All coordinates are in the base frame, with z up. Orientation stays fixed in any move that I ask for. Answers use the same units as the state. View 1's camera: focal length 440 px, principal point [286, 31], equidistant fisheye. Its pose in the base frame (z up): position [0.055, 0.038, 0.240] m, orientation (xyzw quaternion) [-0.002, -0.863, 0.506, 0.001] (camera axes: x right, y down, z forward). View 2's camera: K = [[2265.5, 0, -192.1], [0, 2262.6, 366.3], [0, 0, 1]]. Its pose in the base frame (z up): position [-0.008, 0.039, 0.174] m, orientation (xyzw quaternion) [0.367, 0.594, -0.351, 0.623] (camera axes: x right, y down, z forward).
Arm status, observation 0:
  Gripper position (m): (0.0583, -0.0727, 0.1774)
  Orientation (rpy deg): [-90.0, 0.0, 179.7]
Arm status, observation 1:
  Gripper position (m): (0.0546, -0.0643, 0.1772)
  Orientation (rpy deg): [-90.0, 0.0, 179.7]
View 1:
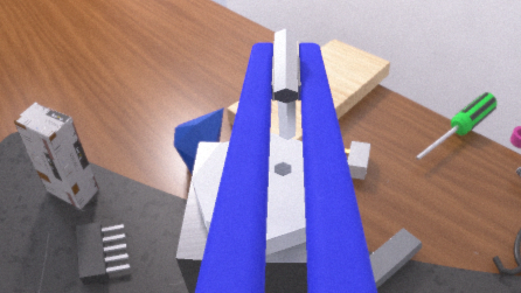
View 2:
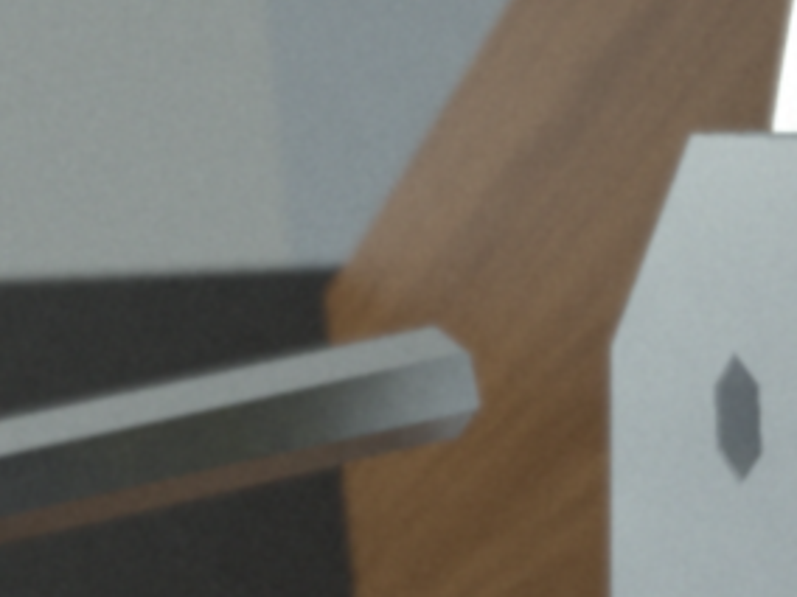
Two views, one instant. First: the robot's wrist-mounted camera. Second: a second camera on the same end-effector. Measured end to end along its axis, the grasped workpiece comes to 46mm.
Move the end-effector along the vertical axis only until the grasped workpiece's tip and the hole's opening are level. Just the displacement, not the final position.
(0.0000, 0.0000, -0.0147)
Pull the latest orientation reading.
[-90.0, 0.0, 179.7]
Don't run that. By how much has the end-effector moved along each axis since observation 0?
(-0.0037, 0.0084, -0.0002)
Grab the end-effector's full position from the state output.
(0.0546, -0.0643, 0.1772)
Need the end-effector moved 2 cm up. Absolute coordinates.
(0.0546, -0.0643, 0.1972)
